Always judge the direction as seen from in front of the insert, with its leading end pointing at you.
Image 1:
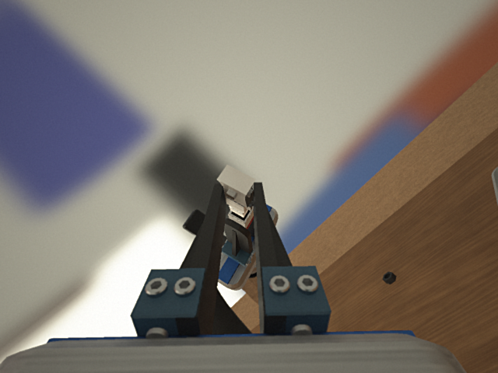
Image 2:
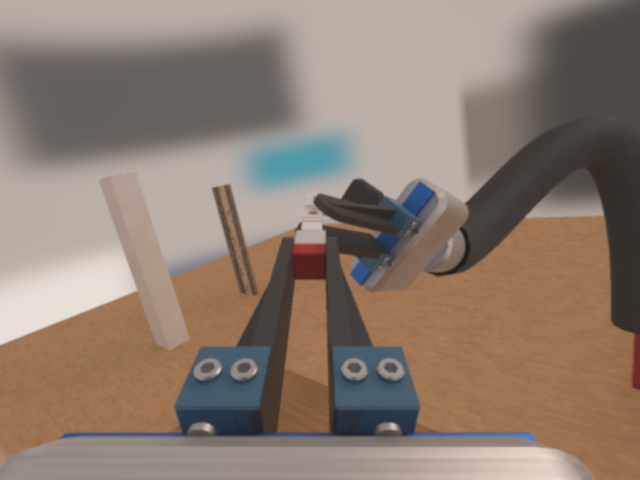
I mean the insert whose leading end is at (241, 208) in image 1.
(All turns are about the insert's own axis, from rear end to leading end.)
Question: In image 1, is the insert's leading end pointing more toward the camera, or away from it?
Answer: Away
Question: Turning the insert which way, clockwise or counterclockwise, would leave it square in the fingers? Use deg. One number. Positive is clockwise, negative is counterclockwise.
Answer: 31
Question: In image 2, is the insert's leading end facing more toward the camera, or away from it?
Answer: Toward
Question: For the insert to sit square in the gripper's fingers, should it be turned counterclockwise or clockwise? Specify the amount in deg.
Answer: Clockwise, 31 degrees
